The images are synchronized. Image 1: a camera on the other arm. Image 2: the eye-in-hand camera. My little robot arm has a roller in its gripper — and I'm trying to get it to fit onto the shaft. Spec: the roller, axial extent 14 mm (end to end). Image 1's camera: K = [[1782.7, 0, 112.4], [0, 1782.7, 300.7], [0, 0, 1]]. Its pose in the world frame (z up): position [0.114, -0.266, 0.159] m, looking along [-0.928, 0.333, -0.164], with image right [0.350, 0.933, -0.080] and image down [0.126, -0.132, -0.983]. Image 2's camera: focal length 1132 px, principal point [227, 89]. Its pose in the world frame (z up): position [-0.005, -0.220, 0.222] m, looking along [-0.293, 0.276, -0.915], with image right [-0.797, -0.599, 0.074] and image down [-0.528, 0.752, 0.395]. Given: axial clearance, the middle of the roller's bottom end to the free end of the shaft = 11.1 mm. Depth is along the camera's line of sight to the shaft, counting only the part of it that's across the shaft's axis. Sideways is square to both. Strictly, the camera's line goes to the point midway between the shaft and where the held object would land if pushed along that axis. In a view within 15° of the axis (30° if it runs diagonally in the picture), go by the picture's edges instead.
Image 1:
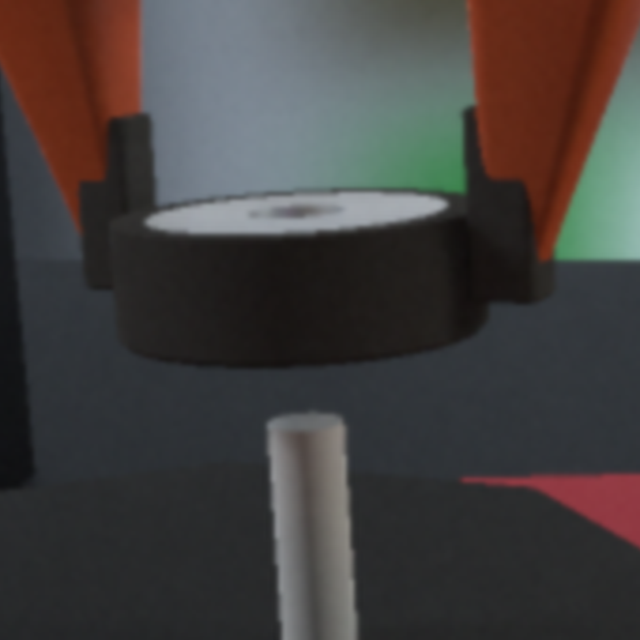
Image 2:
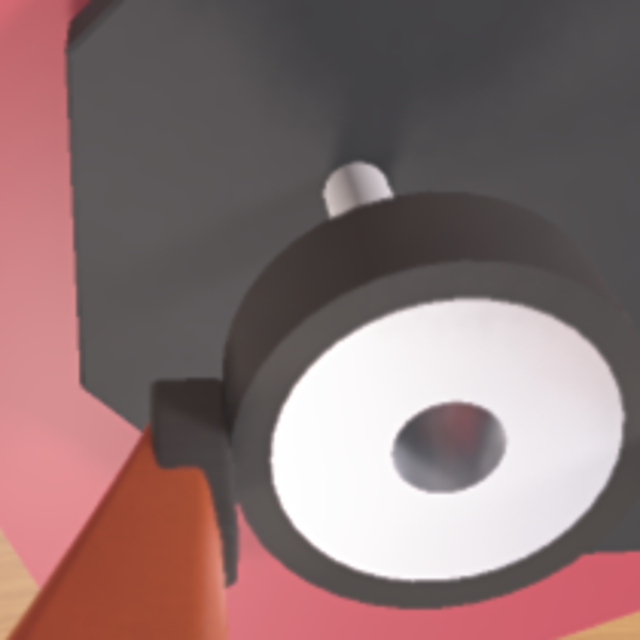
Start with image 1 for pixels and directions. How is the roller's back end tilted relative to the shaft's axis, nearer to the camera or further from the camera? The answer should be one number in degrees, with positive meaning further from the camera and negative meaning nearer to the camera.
0
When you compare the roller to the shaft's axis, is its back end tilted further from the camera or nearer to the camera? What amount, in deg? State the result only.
0°
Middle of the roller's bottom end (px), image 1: [301, 330]
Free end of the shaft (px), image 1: [305, 422]
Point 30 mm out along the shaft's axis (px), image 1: [289, 173]
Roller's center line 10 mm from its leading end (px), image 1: [296, 247]
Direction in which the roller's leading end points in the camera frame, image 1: [0.07, 0.98, 0.17]
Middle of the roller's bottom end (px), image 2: [417, 360]
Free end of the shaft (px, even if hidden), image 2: [396, 300]
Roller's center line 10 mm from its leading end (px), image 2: [438, 420]
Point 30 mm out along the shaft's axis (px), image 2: [462, 476]
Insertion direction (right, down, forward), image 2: [-0.07, -0.40, 0.92]
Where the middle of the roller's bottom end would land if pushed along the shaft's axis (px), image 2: [396, 304]
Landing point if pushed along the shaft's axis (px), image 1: [307, 421]
